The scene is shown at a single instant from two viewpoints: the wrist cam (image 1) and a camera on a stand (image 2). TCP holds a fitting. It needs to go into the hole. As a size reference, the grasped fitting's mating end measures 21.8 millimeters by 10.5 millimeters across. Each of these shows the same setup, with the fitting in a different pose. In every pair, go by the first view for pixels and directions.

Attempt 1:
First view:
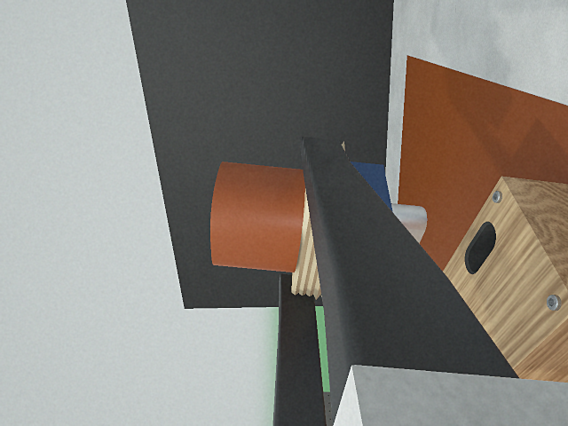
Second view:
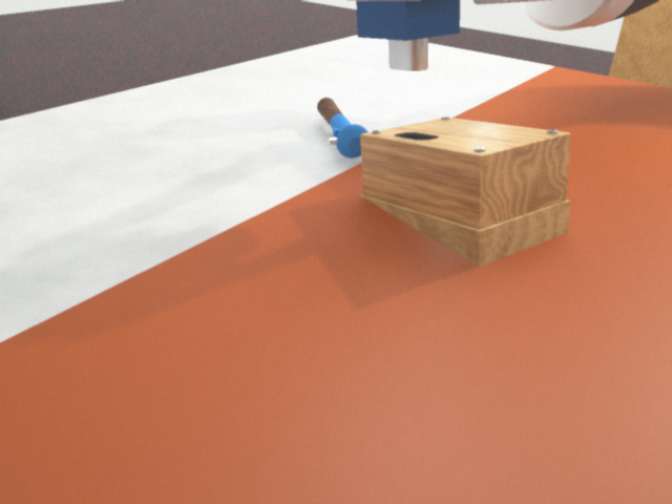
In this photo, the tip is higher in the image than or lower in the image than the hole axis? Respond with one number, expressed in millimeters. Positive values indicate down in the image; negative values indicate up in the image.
-3

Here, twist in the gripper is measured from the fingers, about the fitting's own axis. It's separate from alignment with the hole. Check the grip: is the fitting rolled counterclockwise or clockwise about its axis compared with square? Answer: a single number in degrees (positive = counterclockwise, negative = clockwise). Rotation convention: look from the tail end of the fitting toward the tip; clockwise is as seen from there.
-15

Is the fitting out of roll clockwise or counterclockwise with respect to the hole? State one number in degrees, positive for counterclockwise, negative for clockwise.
-1

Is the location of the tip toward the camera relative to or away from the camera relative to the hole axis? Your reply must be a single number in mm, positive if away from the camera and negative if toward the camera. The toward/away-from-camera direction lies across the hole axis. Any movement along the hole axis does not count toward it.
-10

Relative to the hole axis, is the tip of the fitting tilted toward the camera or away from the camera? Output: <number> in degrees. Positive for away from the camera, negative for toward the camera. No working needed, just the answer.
-3

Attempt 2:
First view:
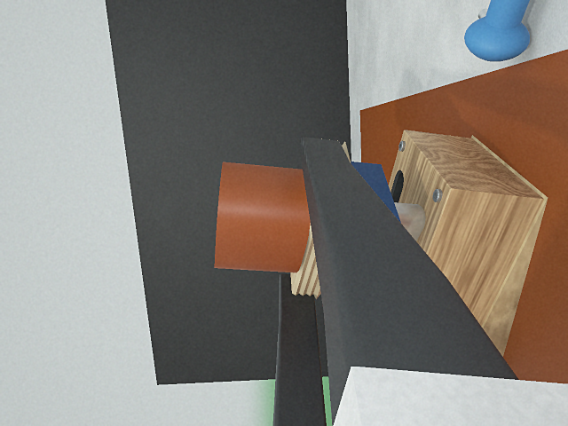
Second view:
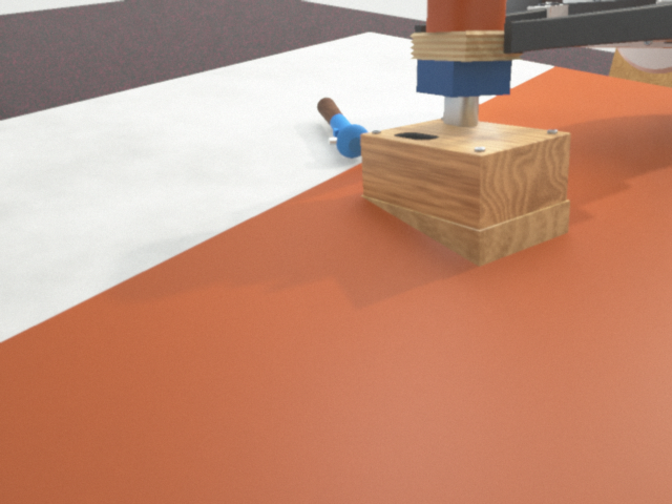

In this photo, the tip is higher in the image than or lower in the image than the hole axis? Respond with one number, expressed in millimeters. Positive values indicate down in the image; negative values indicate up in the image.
+13

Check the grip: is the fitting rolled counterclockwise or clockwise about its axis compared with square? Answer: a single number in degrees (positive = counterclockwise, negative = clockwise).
-14

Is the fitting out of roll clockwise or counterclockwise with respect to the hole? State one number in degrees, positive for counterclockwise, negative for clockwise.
-14

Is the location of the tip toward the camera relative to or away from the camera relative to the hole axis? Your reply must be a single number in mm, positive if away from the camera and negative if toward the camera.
-27

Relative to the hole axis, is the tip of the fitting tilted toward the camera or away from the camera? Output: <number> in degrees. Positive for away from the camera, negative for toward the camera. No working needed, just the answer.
+4

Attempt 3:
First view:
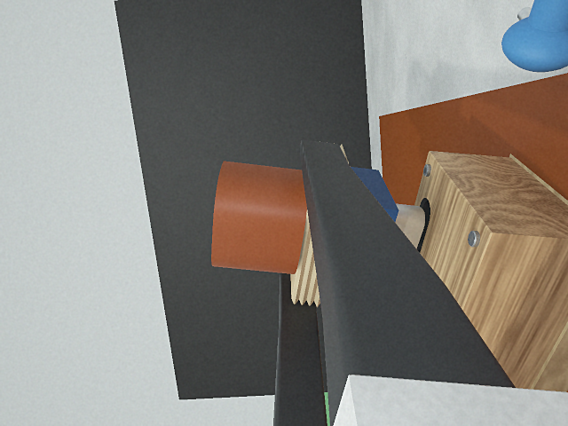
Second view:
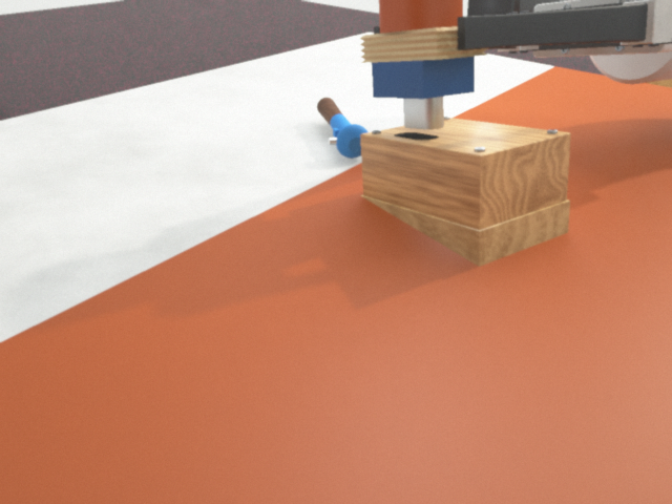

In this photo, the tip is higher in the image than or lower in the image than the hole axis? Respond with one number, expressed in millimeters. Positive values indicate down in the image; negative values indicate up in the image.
+2

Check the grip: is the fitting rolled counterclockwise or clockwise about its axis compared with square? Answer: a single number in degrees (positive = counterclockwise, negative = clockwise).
0

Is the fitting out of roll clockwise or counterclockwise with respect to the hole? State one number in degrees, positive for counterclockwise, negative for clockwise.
0

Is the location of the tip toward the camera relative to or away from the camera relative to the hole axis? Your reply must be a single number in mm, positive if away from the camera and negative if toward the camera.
-4

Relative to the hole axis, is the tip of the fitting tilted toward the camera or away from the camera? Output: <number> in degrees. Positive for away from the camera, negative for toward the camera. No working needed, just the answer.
+3

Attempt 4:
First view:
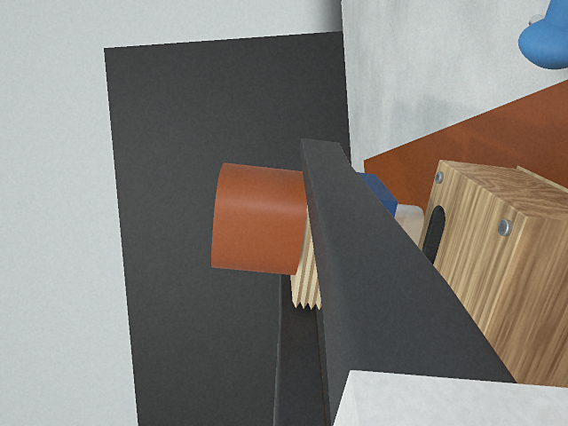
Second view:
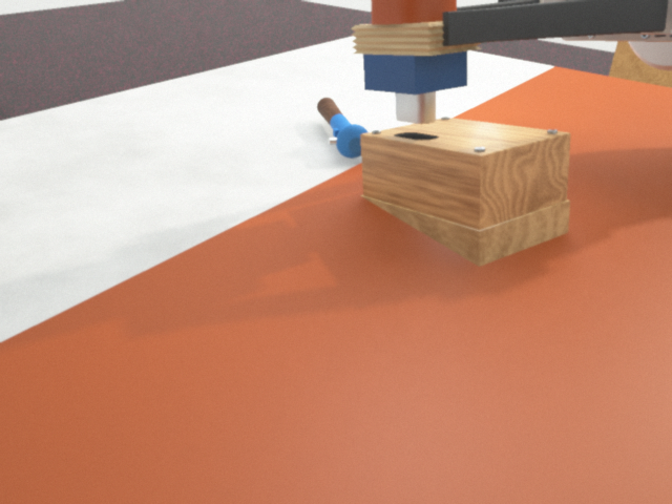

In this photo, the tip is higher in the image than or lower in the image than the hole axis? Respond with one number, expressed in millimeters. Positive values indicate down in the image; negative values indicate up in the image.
0

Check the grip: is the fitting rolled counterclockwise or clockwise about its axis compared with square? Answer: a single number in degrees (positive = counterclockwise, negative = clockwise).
+8

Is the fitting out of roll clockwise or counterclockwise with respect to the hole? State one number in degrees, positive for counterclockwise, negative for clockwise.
0

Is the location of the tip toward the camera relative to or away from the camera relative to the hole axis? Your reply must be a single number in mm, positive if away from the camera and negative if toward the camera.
0

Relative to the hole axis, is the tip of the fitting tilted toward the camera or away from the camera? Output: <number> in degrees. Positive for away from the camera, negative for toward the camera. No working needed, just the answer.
0
